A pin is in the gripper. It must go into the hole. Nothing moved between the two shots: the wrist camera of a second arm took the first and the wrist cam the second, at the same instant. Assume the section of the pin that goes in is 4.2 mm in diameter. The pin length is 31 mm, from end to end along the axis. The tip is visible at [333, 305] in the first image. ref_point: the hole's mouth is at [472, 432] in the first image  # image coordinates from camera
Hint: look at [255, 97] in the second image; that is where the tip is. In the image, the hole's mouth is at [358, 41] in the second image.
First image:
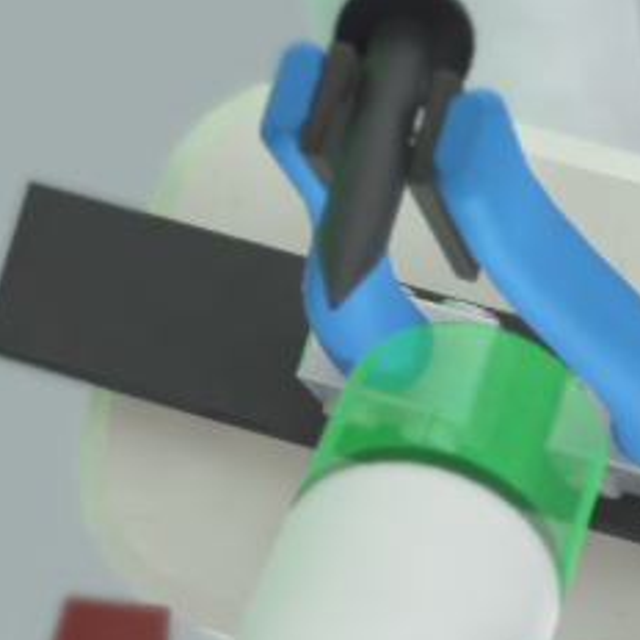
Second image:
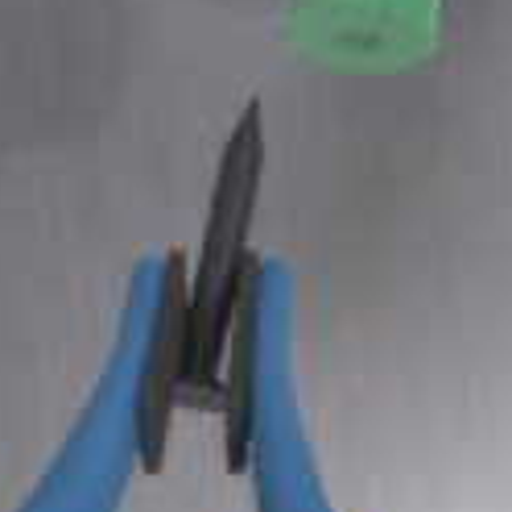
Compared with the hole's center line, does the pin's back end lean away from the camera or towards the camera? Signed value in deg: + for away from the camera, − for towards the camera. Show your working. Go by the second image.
Tip at [255, 97]
30 mm back along its center line: [193, 389]
If it were straight, that would be at [228, 396]
The difference has a component of 2.0 px towards the camera
At about 2.64 px/mm, that's 2.0 / 2.64 = 0.8 mm
Its back end leans asin(0.8 / 30) = 2° that way, so its tip points away from the camera
So: -2
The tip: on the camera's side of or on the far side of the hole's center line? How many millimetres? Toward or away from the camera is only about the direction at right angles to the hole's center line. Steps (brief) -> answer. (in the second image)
The second image: tip at [255, 97], hole at [358, 41]
The first image: tip at [333, 305], hole at [472, 432]
Let g be the gap along the axis, d the offset away from the second image's camera, and s the offset to the right in the second image
s ≈ -9.5 mm
In the second image it looks 6.0 mm out along the axis: 0.89 g + 0.45 d + 0.02 s = 6.0
In the first image it looks 3.8 mm out along the axis: 0.63 g + 0.76 d + 0.16 s = 3.8
Solving: g = 5.9 mm, d = 2.1 mm
So: far side, 2.1 mm
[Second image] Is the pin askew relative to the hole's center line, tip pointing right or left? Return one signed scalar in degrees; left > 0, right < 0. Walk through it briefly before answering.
Tip at [255, 97]
30 mm back along its center line: [193, 389]
If it were straight, that would be at [228, 396]
The difference has a component of 35.0 px left
At about 10.83 px/mm, that's 35.0 / 10.83 = 3.2 mm
Its back end leans asin(3.2 / 30) = 6° that way, so its tip points right
So: -6
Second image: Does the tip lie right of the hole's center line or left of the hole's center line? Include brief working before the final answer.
Tip at [255, 97], hole at [358, 41]
Gap along the axis ≈ 5.7 mm
Pushed straight in, it lands at [260, 44]
Its miss has a component of 97.0 px left
Scale that way ≈ 10.16 px/mm
Offset = 97.0 / 10.16 = 9.5 mm
So: left
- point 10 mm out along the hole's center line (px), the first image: [511, 328]
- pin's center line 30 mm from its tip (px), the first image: [403, 44]
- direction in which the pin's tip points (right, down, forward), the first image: [-0.15, 0.67, -0.73]
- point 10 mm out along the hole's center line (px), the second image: [351, 136]
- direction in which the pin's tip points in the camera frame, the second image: [0.18, -0.93, 0.31]
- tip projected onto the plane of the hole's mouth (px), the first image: [306, 364]
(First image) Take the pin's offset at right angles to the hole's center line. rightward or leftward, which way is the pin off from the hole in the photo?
leftward
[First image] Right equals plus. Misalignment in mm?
-9.8 mm
